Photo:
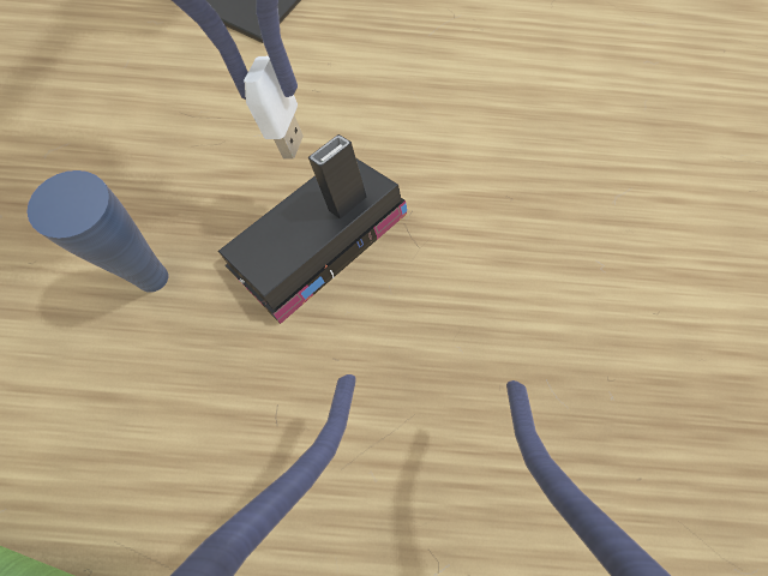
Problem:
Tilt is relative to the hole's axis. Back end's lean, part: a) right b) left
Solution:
b
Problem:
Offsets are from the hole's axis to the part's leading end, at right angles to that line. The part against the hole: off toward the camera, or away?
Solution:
away
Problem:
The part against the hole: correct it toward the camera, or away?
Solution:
toward the camera
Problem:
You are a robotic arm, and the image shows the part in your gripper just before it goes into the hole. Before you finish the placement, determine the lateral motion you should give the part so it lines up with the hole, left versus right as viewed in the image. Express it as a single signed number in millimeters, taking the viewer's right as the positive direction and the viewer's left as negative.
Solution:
+12.1 mm
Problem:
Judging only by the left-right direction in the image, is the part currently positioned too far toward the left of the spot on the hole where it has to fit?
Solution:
Yes
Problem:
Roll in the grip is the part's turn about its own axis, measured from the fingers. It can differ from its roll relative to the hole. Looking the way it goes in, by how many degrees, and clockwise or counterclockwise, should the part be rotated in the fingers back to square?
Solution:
It should be rotated 12° counterclockwise back to square.
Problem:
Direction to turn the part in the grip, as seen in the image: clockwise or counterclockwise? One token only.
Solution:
counterclockwise
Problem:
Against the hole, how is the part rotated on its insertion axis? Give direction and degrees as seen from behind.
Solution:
Anticlockwise 34°
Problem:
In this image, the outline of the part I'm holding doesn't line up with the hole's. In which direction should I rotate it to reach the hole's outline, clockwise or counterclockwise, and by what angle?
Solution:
Clockwise, 34°.
